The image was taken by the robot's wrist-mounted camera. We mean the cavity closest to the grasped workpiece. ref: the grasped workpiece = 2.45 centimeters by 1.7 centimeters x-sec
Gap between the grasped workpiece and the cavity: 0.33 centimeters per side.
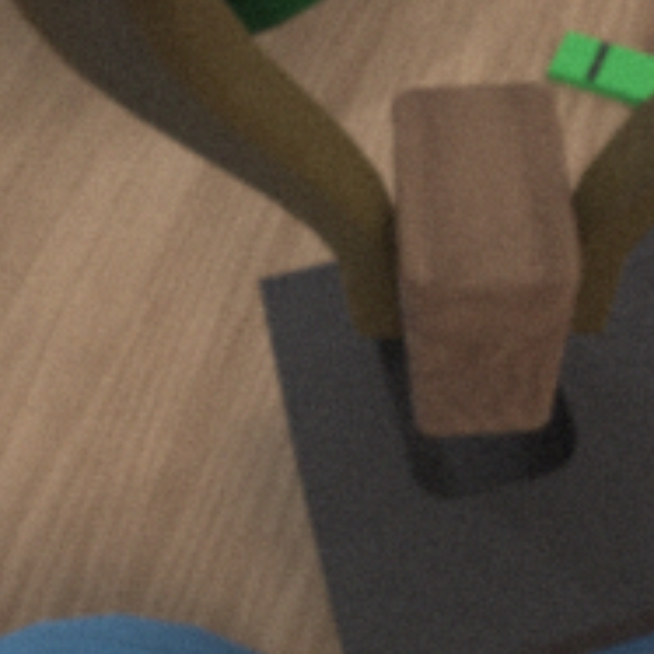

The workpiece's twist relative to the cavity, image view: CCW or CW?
CW
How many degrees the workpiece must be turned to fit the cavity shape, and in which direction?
12° counterclockwise
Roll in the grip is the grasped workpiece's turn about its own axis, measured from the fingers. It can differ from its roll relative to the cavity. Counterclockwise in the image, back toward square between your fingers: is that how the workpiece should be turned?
No
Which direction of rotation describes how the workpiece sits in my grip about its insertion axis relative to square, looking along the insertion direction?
Counterclockwise
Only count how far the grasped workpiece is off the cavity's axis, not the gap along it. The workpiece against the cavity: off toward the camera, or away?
away
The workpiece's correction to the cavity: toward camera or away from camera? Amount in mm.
Toward camera, 0.8 mm.
